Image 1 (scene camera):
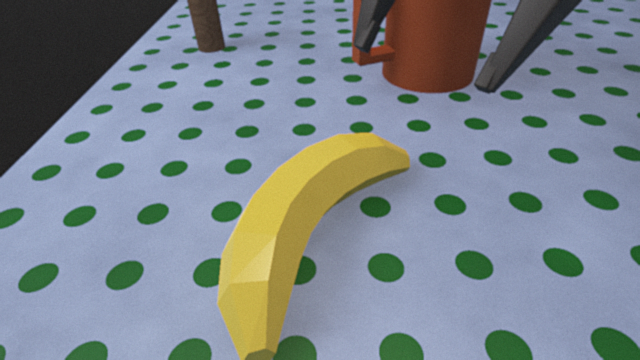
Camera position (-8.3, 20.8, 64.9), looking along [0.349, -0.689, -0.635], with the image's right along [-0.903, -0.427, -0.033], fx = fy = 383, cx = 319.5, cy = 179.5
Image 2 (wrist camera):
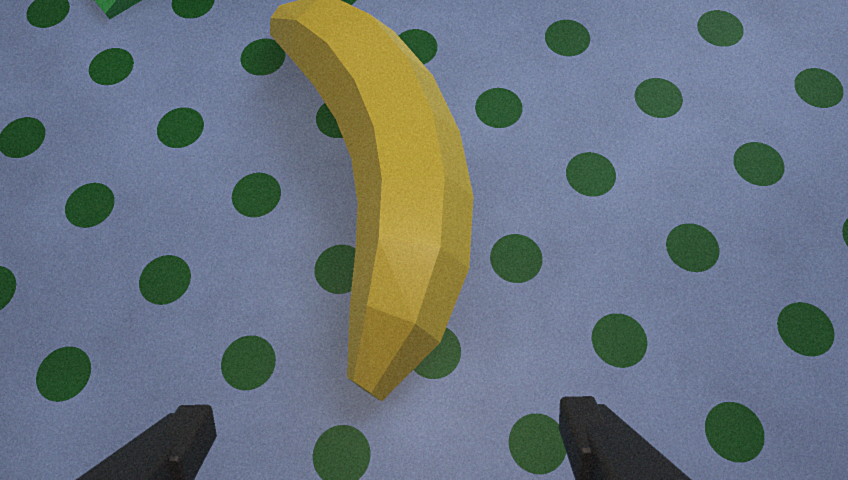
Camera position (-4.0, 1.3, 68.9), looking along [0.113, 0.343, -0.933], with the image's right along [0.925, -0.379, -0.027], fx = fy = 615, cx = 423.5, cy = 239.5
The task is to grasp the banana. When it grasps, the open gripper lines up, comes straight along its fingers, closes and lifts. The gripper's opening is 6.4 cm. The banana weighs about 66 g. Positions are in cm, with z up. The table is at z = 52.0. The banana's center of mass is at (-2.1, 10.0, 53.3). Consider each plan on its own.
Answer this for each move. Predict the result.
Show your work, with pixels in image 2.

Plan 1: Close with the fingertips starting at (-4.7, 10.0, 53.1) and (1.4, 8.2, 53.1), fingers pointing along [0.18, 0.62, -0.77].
Open fingertips: (299, 185) and (520, 163)
Their height above the table: 1.1 cm
Way in: clear.
The fingers overlap it by 2.3 cm from their tips.
Width at the pads: 3.2 cm
Once gripped, the pads press on it about 5° from head-on.
Weight: about 66 g
Center of mass: (384, 152)
The pads can hold that.
Answer: It's held firmly, and lifts cleanly.

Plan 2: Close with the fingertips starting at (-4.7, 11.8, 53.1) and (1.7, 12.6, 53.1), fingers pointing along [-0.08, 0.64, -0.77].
Open fingertips: (282, 135) and (468, 45)
Their height above the table: 1.1 cm
Way in: clear.
The fingers overlap it by 2.4 cm from their tips.
Width at the pads: 3.2 cm
Once gripped, the pads press on it head-on.
Weight: about 66 g
Center of mass: (384, 152)
The pads can hold that.
Answer: It's held firmly, and lifts cleanly.

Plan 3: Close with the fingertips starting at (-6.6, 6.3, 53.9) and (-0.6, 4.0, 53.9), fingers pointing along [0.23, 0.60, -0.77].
Open fingertips: (269, 322) and (525, 315)
Their height above the table: 1.9 cm
Way in: clear.
The fingers overlap it by 0.4 cm from their tips.
They meet a corner or a slope.
That's too steep for friction to hold.
Answer: It slips out of the fingers as they lift.

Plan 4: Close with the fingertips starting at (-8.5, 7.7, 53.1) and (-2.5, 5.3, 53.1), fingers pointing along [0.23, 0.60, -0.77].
Open fingertips: (194, 309) and (434, 303)
Their height above the table: 1.1 cm
Way in: a finger hits the banana at (435, 326).
Answer: A finger hits the banana on the way in.

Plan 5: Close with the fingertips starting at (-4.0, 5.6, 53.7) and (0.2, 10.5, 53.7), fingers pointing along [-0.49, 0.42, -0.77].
Open fingertips: (375, 309) and (450, 105)
Their height above the table: 1.7 cm
Way in: a finger hits the banana at (406, 317).
Answer: A finger hits the banana on the way in.
